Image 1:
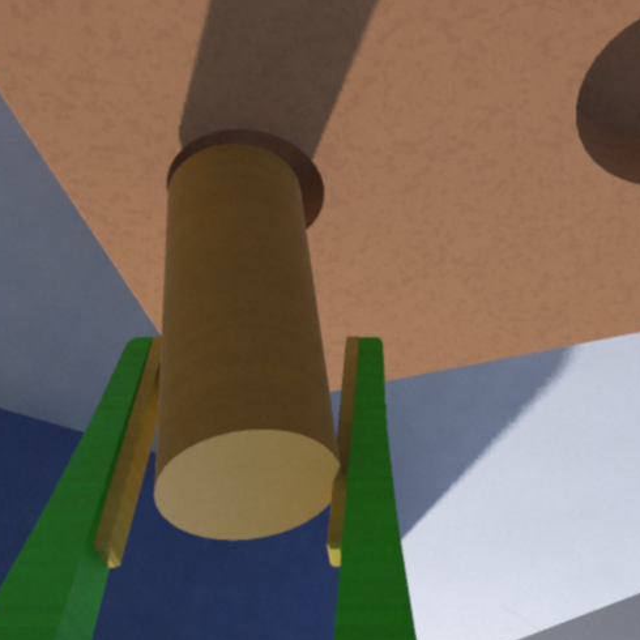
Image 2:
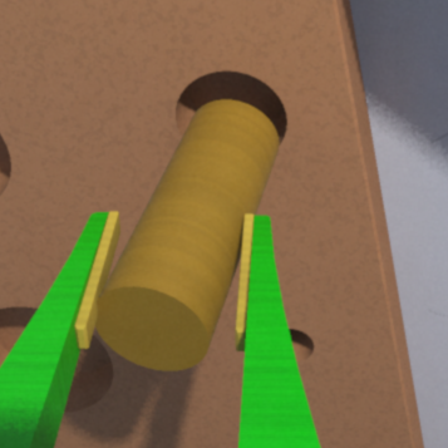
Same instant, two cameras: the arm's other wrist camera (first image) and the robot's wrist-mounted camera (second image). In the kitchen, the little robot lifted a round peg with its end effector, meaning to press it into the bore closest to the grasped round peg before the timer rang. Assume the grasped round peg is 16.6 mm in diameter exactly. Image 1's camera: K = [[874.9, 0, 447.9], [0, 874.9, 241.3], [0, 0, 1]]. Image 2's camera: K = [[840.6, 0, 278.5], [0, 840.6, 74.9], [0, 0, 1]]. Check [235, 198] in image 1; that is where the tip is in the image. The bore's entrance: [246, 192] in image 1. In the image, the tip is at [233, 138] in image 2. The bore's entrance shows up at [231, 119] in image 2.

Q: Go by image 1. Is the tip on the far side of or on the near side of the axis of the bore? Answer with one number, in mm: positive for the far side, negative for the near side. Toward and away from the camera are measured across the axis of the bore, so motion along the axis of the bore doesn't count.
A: -1.5

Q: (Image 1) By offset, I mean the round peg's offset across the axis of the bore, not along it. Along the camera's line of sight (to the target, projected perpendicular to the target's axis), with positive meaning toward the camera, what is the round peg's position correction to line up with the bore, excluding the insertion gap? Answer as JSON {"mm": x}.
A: {"mm": -1.5}

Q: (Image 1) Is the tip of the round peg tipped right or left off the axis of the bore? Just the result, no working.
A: Left

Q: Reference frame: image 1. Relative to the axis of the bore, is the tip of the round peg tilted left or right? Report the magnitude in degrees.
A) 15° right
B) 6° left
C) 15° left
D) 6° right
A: B

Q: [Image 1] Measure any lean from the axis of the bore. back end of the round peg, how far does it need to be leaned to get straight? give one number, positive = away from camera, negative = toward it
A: +4°

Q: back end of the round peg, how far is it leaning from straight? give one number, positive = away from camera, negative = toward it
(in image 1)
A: -4°
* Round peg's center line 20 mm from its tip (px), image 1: [240, 305]
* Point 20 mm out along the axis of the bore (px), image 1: [232, 302]
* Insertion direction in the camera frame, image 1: [-0.09, -0.69, 0.72]
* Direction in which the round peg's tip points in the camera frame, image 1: [-0.21, -0.64, 0.74]
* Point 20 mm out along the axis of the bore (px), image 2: [214, 187]
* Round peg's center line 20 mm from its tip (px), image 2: [201, 212]
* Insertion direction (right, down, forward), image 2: [0.09, -0.50, 0.86]
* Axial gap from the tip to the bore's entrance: 3.2 mm
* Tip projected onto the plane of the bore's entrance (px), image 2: [236, 128]
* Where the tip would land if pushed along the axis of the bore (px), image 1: [237, 182]

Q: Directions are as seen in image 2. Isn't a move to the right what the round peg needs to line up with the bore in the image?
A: No
